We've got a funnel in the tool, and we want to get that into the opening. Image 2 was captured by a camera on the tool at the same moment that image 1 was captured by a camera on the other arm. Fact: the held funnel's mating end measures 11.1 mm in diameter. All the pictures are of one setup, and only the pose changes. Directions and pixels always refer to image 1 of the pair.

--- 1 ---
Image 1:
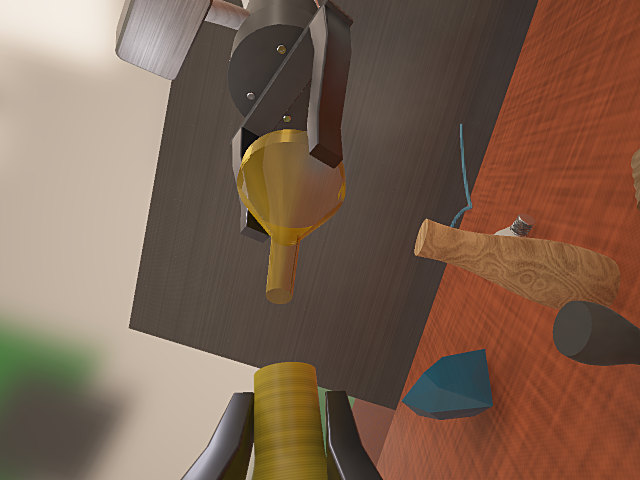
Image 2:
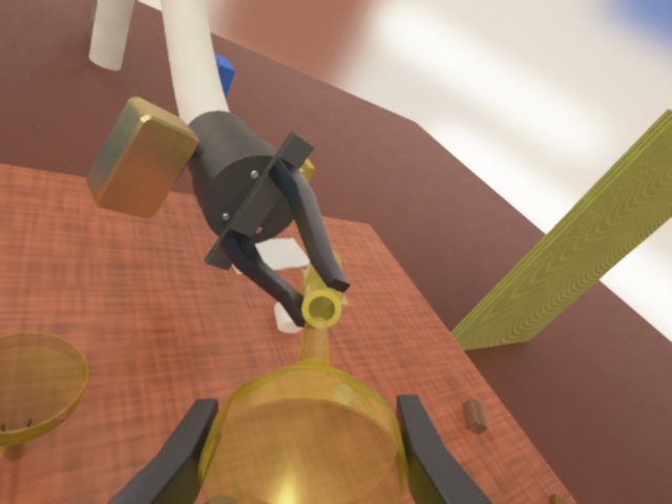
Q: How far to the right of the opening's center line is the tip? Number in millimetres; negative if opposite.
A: -0.4
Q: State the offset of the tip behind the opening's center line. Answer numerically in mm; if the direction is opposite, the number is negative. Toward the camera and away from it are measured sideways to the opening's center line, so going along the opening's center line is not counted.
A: -2.3
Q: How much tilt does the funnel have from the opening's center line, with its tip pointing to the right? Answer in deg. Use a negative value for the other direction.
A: -8.4
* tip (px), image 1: (279, 296)
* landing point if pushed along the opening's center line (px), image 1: (283, 371)
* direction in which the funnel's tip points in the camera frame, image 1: [-0.02, 0.71, -0.70]
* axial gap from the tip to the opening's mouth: 24.9 mm

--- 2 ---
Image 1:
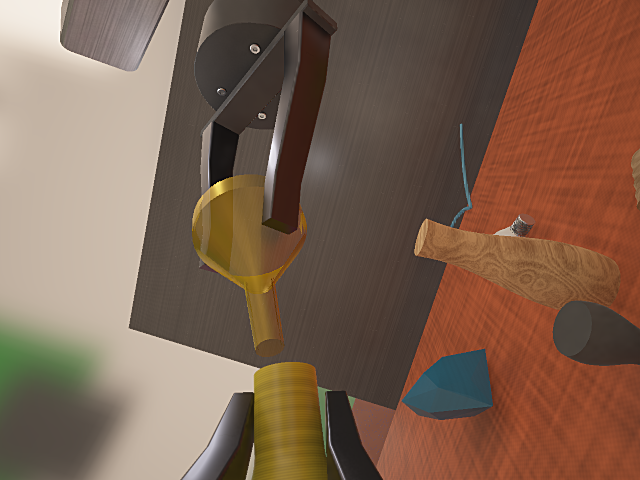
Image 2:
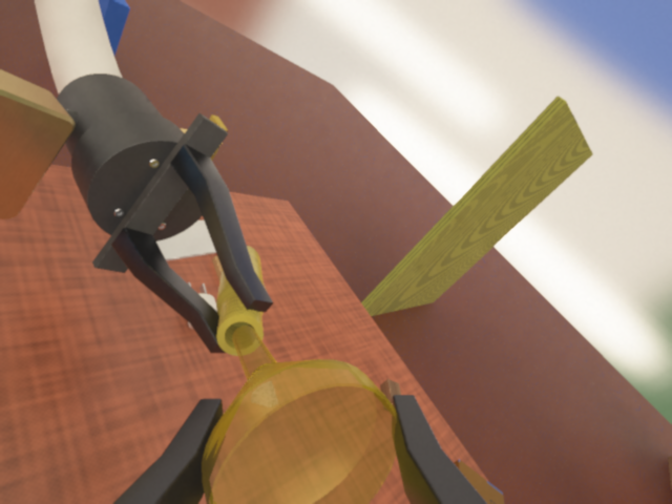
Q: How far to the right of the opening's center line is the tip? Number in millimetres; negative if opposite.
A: -4.1
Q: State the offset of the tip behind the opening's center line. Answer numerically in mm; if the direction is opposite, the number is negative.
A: -0.8
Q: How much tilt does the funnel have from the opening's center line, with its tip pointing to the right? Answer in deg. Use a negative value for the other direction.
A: 6.1
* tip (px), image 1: (269, 348)
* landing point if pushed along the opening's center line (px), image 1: (270, 374)
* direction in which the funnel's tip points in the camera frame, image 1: [0.24, 0.61, -0.76]
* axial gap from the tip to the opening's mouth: 7.9 mm

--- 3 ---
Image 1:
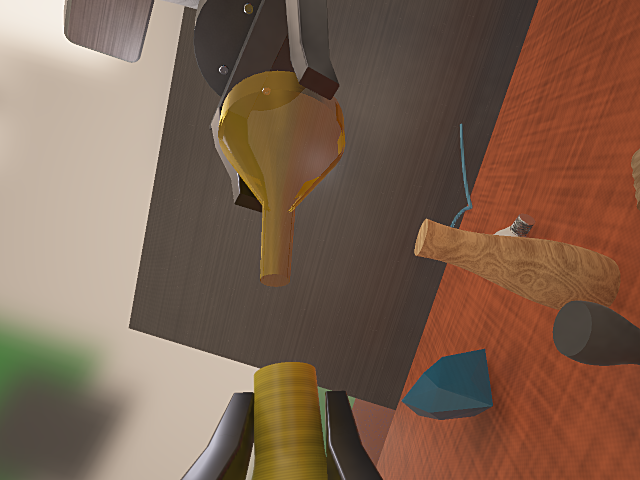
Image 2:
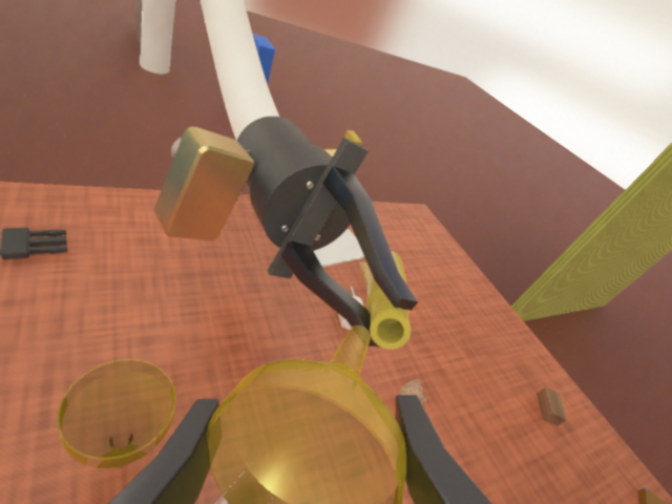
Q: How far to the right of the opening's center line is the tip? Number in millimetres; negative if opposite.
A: -1.3
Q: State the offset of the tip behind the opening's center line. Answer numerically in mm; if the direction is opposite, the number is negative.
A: -15.6
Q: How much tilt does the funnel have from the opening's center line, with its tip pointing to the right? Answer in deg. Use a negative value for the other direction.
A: -5.7
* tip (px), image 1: (275, 280)
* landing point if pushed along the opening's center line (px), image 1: (278, 353)
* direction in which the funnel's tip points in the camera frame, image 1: [0.01, 0.85, -0.52]
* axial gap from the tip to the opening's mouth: 22.6 mm

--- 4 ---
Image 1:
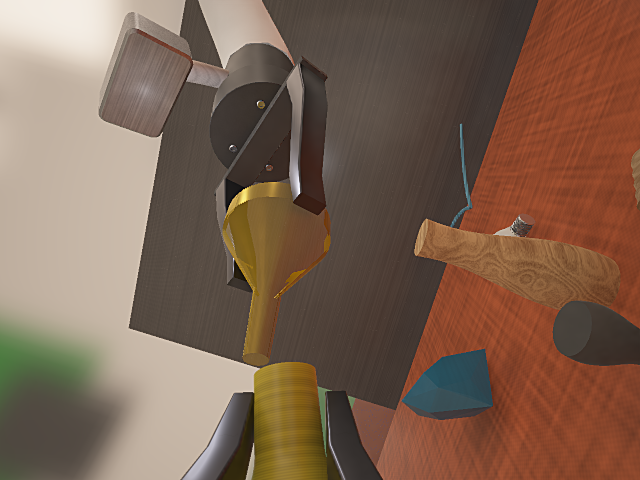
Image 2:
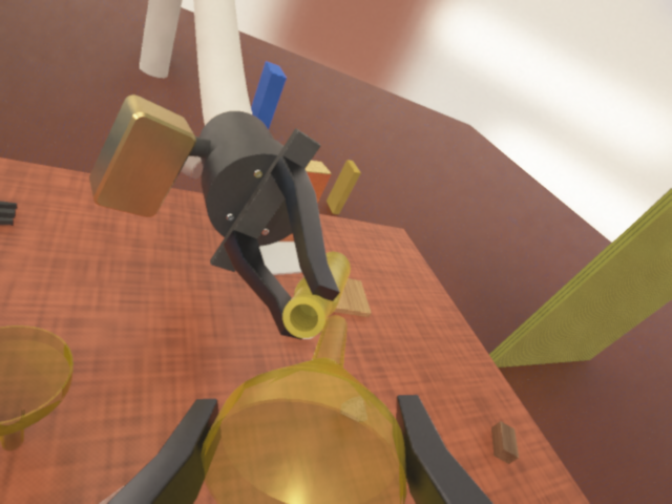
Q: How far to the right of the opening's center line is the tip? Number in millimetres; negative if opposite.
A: -8.8
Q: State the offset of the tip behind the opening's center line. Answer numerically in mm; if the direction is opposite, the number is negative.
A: 12.0
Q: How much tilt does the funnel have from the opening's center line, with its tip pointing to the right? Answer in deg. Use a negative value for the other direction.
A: -9.7
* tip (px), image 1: (255, 359)
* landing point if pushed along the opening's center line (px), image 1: (256, 389)
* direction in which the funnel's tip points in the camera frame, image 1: [-0.04, 0.70, -0.71]
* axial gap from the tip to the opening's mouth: 9.6 mm
